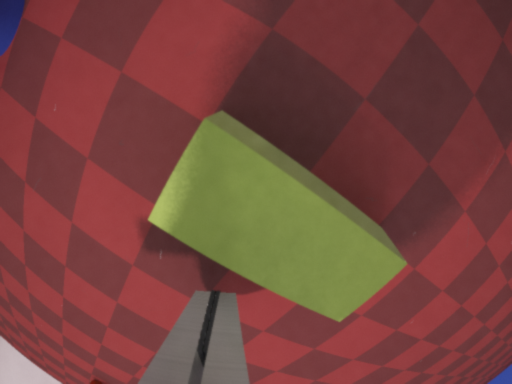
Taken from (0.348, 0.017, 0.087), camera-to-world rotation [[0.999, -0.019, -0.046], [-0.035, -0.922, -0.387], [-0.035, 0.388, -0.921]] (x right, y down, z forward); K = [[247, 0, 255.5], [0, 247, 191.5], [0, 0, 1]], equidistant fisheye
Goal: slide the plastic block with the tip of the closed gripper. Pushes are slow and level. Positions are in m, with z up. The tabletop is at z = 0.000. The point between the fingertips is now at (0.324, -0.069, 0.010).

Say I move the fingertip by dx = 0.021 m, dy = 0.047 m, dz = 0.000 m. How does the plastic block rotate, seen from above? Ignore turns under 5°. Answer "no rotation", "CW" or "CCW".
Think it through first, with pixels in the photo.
The push goes from (217, 301) to (261, 211).
In the photo, it goes mostly up.
The center of mass is at (287, 227). Projected to the push's height, it's at (287, 222).
The push's line passes left of the center of mass.
Pushing up, left of the center of mass, turns it clockwise.
Answer: CW
